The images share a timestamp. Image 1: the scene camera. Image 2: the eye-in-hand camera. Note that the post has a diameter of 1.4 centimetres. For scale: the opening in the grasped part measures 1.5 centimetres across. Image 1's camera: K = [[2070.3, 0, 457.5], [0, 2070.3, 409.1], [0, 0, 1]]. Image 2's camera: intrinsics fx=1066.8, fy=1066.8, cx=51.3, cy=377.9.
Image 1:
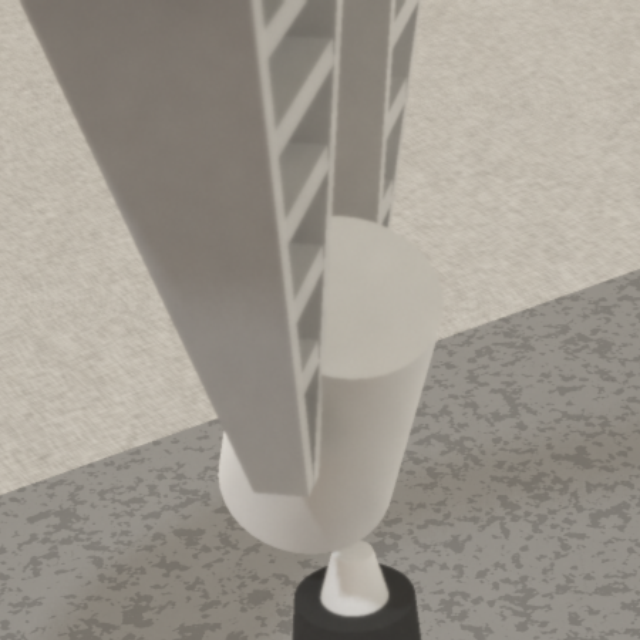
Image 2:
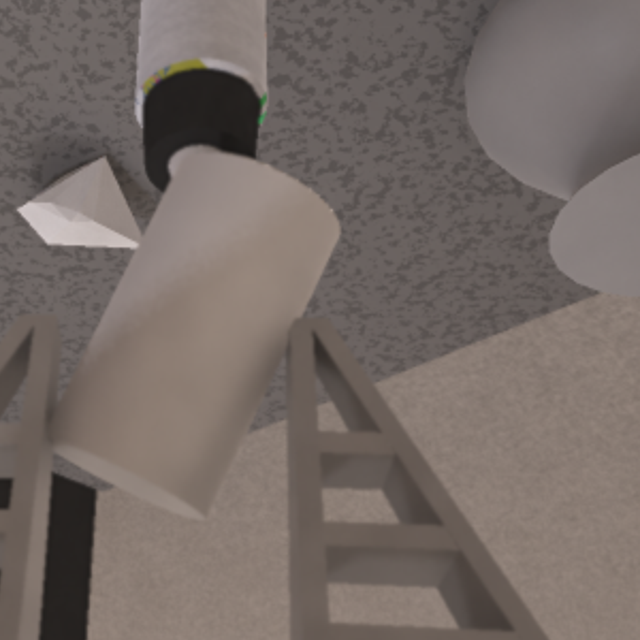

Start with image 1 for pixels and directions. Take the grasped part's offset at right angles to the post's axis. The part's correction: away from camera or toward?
Toward the camera.

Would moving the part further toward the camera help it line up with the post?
Yes

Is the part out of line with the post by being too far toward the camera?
No

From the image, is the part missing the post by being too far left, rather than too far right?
Yes

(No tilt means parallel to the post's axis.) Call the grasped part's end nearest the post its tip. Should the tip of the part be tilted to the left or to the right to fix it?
The tip should be tilted to the right.

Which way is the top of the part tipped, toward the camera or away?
toward

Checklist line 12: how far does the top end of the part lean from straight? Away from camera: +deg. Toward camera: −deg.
-27°
